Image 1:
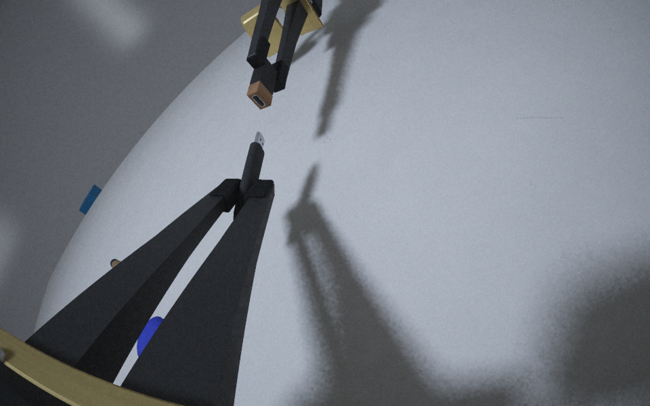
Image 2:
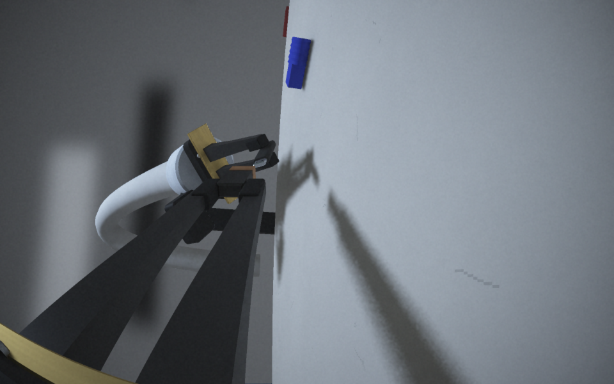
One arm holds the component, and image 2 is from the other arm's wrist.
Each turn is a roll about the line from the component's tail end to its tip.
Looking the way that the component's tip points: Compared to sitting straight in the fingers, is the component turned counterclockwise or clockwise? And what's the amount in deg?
Counterclockwise, 7.3°
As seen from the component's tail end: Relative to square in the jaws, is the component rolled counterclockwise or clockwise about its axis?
Counterclockwise
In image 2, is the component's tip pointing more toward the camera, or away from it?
Toward
